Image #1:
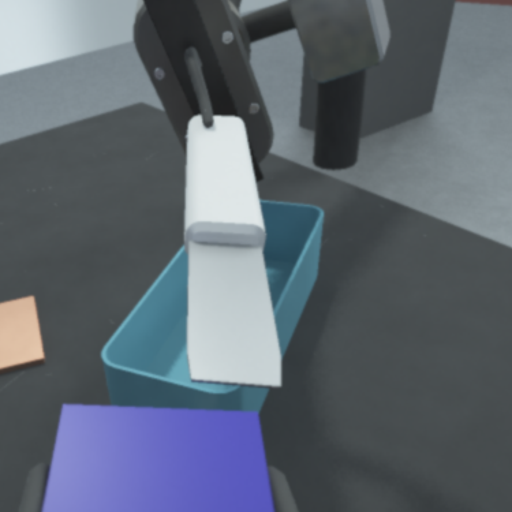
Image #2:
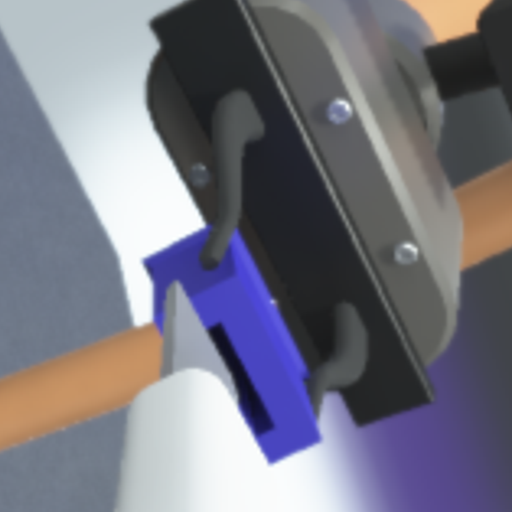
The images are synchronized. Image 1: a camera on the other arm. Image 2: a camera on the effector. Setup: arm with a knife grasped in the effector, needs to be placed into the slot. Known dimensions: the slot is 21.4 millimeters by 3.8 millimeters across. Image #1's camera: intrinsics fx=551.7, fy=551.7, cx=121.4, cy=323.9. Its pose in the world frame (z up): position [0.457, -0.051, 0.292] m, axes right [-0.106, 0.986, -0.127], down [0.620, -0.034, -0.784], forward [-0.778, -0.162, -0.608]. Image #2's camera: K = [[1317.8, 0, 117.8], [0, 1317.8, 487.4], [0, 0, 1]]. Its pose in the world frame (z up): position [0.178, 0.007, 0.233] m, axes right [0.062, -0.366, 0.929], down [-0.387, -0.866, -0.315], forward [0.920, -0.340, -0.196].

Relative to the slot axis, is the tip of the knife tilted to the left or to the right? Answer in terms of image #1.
Left
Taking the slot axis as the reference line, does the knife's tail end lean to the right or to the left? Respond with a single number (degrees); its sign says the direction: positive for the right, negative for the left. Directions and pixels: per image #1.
2
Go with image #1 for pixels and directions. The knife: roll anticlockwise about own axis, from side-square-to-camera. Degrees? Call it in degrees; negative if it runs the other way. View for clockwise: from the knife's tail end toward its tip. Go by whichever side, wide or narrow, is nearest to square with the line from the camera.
11
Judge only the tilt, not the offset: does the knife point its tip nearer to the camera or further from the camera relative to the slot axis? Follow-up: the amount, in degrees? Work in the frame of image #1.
1 degree nearer
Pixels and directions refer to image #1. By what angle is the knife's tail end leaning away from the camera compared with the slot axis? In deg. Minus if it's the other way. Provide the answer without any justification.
1
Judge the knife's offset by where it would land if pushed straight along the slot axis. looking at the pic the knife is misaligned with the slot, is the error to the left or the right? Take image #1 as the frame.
to the right
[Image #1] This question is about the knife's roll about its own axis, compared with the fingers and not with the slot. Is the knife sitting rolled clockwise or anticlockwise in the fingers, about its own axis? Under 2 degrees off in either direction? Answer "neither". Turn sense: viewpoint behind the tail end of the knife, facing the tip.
Anticlockwise
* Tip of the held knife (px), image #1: (235, 384)
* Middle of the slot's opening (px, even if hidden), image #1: (158, 437)
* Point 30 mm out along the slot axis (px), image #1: (159, 329)
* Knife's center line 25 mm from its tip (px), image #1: (229, 307)
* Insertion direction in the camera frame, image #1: [-0.06, 0.64, -0.76]
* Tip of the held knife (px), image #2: (201, 329)
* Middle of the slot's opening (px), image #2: (238, 380)
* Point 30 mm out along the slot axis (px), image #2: (251, 448)
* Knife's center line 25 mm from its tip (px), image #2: (203, 379)
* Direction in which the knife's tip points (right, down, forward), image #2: [0.05, -0.38, 0.92]
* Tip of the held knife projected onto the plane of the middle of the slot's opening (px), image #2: (198, 303)
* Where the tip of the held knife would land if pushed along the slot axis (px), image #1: (242, 440)
